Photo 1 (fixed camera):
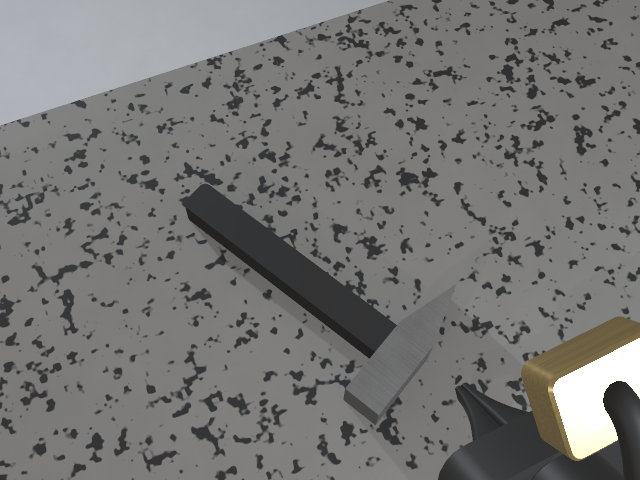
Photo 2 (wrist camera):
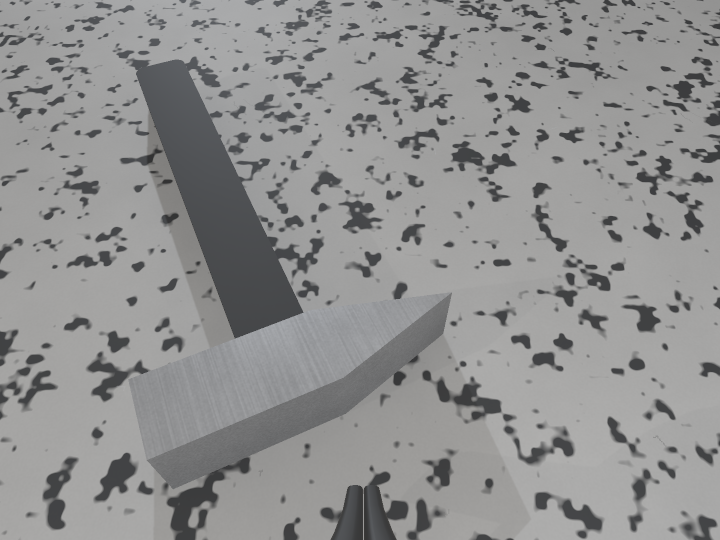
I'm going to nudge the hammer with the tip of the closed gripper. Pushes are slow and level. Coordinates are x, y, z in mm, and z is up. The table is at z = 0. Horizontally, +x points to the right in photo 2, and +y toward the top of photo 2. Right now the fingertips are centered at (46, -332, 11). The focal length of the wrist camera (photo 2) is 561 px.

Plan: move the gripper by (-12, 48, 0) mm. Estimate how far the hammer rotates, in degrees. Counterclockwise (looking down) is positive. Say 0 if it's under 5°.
22
